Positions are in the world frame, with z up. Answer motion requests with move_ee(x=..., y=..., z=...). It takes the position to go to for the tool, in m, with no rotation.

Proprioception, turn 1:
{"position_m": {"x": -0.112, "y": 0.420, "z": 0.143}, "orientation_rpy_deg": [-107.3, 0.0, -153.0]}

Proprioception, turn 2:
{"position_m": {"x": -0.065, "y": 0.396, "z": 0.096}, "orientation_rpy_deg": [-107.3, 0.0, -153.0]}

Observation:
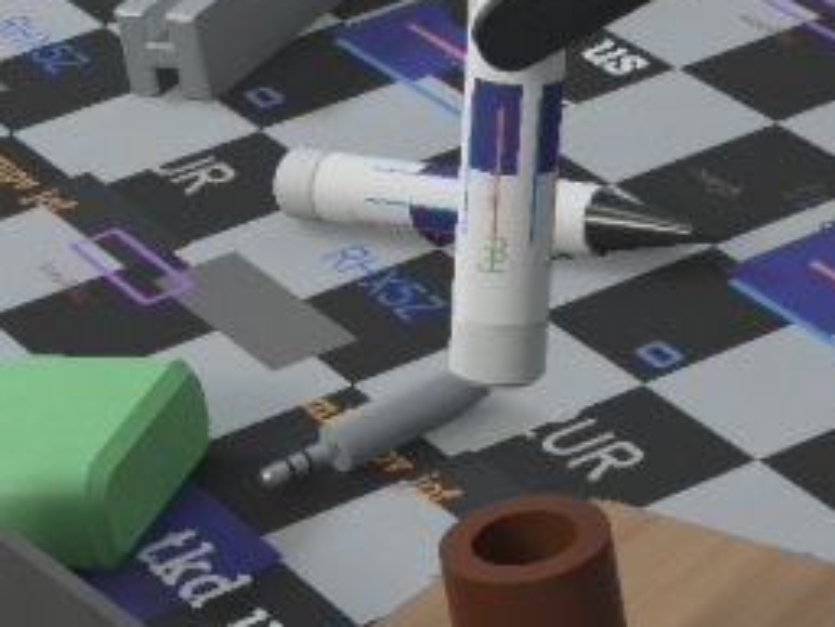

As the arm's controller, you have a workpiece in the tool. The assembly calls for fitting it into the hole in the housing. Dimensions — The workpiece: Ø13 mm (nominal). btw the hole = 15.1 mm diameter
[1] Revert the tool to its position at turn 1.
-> move_ee(x=-0.112, y=0.420, z=0.143)
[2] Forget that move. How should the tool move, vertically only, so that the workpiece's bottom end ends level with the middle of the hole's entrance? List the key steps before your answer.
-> Now at {"x": -0.065, "y": 0.396, "z": 0.096}
Move by {"x": 0.000, "y": 0.000, "z": -0.026}
x: -0.065 + 0.000 = -0.065
y: 0.396 + 0.000 = 0.396
z: 0.096 - 0.026 = 0.070
So: move_ee(x=-0.065, y=0.396, z=0.070)
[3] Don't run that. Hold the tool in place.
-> move_ee(x=-0.065, y=0.396, z=0.096)
